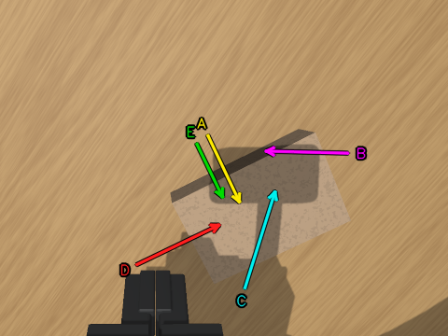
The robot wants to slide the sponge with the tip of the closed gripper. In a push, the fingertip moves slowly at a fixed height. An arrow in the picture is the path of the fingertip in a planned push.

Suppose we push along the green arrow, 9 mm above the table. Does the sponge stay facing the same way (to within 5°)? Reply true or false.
false
